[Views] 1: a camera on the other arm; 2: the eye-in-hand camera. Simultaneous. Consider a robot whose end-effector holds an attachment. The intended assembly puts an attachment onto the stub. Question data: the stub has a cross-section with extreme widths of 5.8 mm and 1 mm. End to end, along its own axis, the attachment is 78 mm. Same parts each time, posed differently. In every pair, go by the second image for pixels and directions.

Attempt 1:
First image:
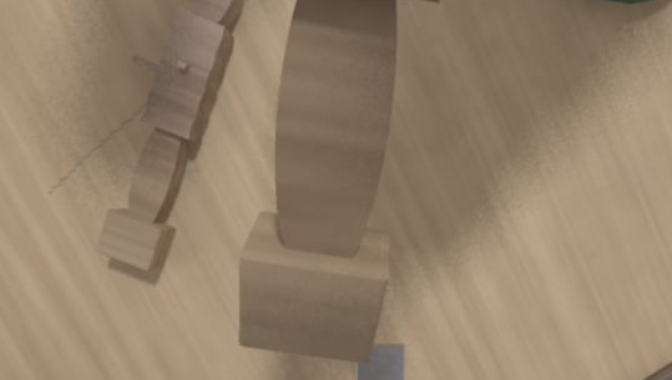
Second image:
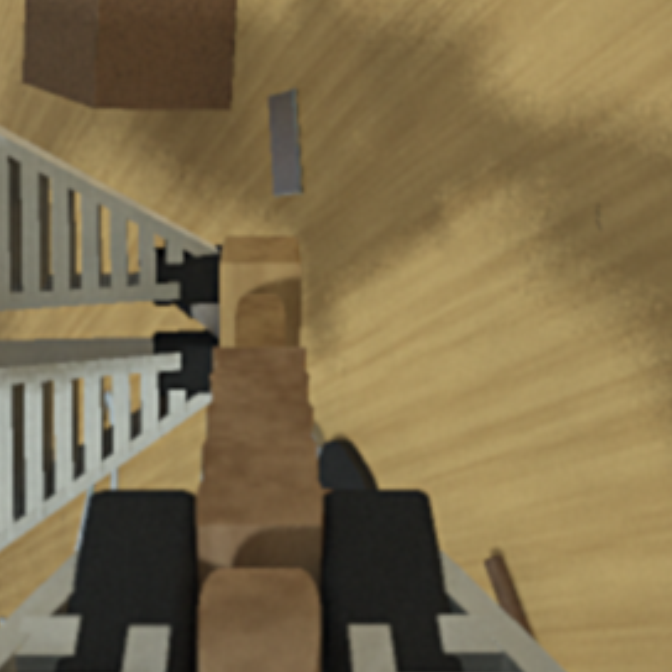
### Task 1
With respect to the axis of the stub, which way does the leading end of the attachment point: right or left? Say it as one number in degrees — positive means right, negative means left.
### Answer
15

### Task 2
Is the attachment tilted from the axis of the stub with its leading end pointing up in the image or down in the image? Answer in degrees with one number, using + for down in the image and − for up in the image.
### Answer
-10

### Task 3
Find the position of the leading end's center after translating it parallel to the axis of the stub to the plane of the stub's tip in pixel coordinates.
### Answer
(255, 286)

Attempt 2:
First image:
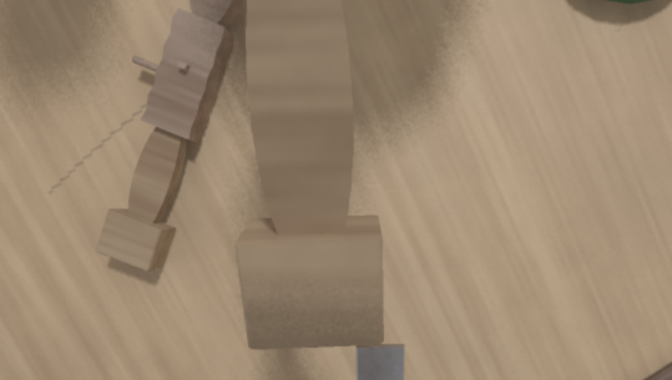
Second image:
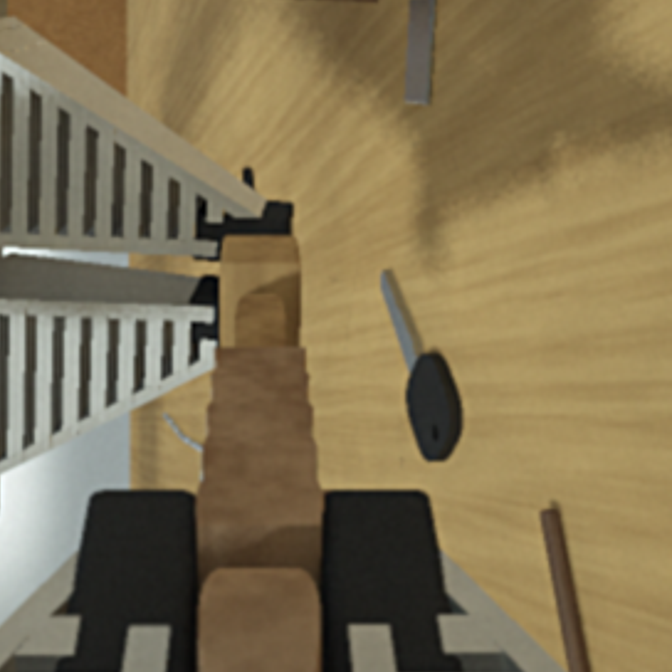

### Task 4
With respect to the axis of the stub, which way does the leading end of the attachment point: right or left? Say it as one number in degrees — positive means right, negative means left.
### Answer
2

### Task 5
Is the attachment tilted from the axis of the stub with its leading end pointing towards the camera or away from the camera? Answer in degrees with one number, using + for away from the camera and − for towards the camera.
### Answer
1

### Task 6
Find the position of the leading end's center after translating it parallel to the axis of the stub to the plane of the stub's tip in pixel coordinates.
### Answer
(259, 281)

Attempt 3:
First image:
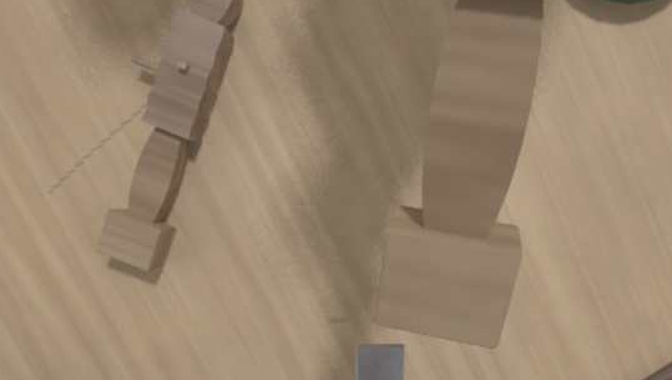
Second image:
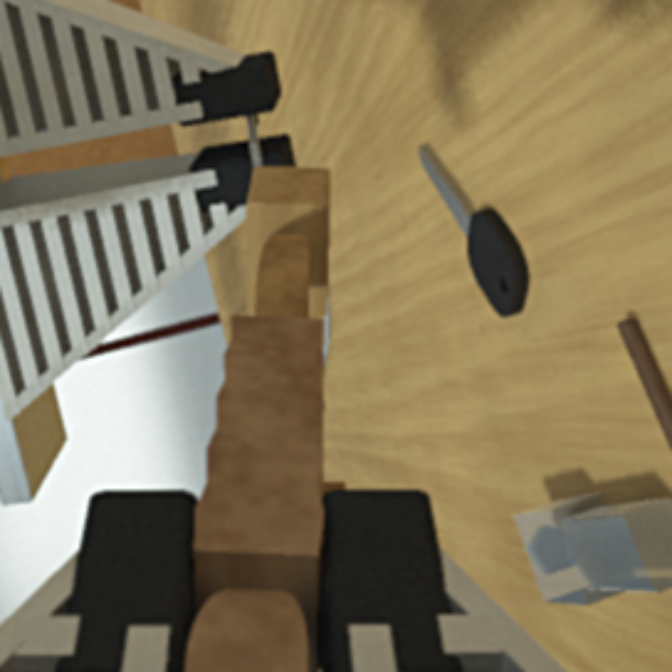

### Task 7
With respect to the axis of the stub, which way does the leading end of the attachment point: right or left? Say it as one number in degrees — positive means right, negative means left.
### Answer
7

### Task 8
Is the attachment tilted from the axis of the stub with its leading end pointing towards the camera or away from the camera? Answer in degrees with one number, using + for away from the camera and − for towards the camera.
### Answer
-7

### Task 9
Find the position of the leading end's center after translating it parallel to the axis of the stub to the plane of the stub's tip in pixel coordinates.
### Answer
(289, 213)

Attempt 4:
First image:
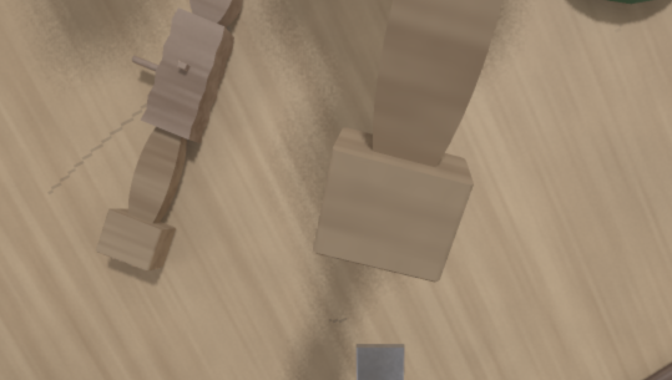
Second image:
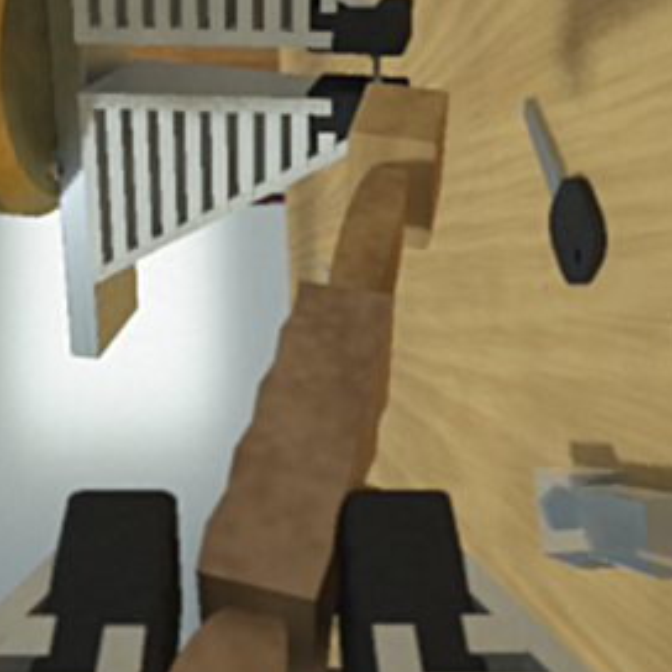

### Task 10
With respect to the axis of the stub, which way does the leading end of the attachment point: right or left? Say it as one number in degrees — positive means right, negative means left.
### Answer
11

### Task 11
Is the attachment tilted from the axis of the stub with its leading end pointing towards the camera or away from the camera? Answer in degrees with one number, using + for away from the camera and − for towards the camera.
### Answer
-13

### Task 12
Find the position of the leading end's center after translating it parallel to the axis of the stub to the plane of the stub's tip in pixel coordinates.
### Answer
(402, 111)
